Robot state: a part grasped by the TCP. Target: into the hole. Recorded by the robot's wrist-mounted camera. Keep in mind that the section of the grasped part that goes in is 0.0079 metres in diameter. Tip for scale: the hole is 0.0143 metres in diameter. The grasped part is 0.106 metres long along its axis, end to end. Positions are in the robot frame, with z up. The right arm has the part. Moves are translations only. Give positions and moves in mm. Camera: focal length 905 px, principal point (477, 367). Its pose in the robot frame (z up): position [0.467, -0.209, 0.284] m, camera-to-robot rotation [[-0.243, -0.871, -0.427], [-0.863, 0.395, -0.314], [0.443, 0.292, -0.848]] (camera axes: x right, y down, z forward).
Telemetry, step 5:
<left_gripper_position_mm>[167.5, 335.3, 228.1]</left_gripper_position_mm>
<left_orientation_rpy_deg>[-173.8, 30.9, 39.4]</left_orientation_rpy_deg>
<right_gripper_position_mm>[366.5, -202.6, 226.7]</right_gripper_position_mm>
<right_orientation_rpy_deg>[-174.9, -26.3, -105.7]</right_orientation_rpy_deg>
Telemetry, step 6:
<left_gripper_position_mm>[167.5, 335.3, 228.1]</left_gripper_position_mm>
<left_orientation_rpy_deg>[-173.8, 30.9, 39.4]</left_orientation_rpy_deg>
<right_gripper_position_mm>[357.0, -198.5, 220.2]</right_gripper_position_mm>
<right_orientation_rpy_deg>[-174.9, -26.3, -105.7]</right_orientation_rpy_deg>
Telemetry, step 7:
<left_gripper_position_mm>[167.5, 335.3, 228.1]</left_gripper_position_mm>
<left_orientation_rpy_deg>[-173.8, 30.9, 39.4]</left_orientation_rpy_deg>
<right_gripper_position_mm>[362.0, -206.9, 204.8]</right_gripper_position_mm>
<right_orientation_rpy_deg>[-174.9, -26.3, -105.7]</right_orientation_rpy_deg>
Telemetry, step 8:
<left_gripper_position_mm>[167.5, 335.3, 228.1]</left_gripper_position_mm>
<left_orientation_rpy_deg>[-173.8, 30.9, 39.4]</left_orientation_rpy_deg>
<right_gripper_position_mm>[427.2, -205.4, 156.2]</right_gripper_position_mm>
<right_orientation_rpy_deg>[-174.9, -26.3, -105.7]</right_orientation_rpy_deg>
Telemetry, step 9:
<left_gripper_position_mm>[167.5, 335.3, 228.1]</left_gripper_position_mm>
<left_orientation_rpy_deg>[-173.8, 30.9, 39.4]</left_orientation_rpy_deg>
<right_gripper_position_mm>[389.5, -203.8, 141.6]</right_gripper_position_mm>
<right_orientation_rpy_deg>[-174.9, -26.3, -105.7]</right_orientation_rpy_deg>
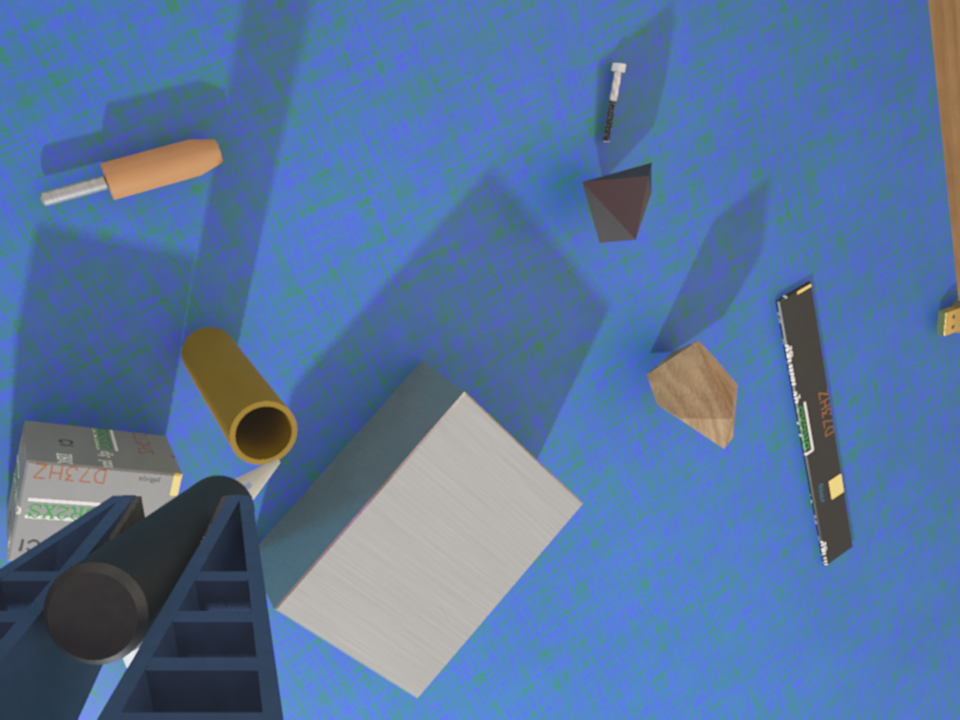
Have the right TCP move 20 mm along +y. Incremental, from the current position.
[0.0, 20.0, 0.0]
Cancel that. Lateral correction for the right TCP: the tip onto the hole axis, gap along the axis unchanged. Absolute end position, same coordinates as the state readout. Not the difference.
[393.2, -204.5, 141.6]
